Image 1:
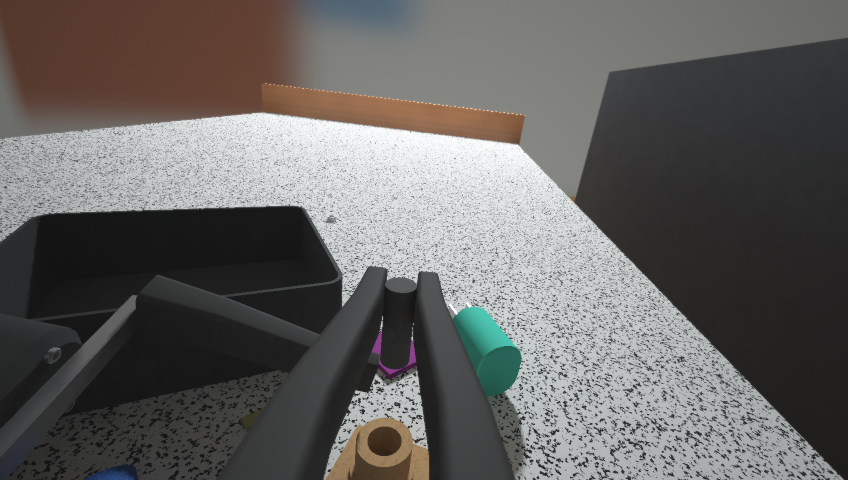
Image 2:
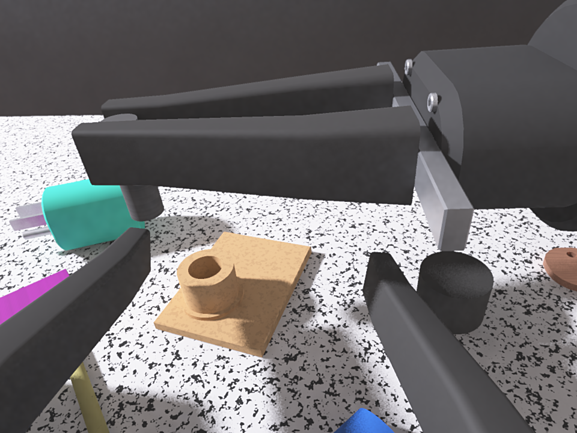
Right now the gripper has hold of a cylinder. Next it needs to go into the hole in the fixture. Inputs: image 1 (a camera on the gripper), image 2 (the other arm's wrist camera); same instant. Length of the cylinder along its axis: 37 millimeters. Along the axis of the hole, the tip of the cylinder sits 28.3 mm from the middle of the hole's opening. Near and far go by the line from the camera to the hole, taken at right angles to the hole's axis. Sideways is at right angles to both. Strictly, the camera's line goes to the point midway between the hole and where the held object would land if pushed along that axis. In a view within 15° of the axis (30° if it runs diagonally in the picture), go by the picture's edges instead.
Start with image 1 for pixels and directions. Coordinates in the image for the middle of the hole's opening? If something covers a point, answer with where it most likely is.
(384, 440)

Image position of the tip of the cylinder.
(394, 359)

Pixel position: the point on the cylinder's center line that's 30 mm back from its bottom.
(399, 299)

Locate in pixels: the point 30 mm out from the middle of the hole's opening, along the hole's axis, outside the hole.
(389, 385)

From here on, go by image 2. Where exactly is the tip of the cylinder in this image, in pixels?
(147, 211)

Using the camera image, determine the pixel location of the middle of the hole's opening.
(205, 267)

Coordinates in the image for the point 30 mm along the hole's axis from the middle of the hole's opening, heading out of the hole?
(190, 207)

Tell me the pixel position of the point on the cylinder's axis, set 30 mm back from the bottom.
(123, 139)

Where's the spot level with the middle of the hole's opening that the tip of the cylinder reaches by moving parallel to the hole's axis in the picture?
(165, 266)

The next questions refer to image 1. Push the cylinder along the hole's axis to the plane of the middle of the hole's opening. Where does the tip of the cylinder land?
(390, 408)

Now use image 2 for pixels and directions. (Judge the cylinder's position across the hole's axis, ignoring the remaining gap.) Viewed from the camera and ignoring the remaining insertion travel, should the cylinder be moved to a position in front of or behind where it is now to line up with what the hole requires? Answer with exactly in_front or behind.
in_front

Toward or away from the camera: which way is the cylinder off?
Away from the camera

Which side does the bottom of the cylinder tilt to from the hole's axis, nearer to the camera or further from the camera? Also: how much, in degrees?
0°

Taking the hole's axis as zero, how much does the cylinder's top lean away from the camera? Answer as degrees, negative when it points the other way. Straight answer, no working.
0
